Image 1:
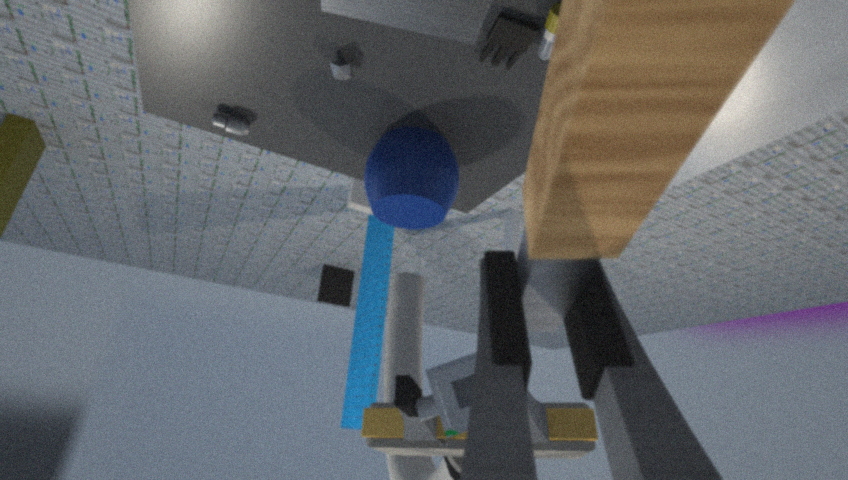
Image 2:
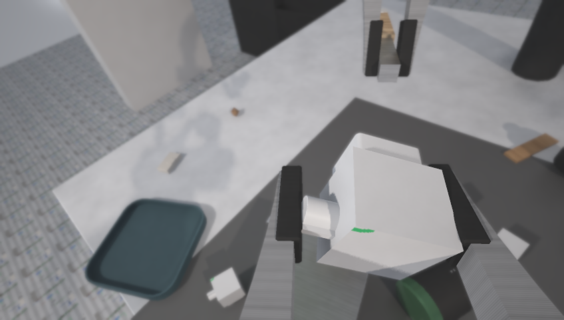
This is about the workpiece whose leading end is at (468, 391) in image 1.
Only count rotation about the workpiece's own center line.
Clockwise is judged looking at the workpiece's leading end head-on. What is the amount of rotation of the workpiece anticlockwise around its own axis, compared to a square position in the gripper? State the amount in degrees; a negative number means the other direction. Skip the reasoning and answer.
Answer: 18

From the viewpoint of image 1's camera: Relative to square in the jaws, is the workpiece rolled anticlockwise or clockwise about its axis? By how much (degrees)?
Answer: 18° anticlockwise

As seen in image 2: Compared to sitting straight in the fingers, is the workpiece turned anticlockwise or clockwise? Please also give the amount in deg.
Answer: 18° clockwise
